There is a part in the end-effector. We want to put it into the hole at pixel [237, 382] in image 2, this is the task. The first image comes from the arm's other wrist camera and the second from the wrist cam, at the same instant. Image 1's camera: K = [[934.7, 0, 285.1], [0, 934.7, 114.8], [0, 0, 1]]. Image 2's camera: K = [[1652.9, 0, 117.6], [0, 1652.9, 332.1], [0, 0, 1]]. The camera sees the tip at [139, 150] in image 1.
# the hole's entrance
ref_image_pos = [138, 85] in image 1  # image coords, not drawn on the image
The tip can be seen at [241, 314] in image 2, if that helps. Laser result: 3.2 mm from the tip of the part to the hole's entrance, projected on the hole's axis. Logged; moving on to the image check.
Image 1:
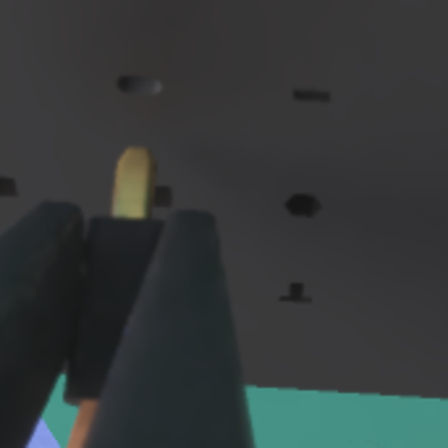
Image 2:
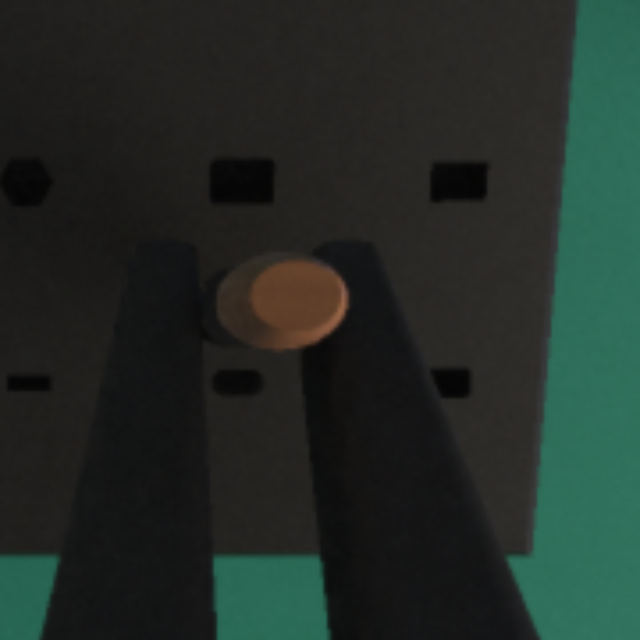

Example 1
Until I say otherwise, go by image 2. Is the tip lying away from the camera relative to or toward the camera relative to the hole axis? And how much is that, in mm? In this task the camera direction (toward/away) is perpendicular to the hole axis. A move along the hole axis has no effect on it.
toward, 8 mm

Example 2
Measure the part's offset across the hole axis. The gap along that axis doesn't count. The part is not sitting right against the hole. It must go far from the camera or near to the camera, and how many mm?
Far from the camera, by 8 mm.

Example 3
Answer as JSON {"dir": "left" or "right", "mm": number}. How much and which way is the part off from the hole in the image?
{"dir": "right", "mm": 2}

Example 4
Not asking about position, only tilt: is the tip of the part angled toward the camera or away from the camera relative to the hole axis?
away

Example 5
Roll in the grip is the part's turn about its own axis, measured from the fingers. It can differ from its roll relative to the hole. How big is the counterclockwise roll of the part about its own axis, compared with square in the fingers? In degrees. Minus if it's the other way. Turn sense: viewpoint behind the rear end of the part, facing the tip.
0
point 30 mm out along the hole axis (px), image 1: [91, 283]
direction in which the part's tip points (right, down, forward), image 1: [0.04, -0.89, 0.46]
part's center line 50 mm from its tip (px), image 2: [282, 300]
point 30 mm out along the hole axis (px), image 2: [261, 497]
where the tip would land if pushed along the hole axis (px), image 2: [239, 304]
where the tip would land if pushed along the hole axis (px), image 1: [143, 132]

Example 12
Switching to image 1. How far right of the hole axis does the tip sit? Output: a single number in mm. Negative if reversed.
2

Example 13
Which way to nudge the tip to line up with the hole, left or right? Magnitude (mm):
left, 2 mm

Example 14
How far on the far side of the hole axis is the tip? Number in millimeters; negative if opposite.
8
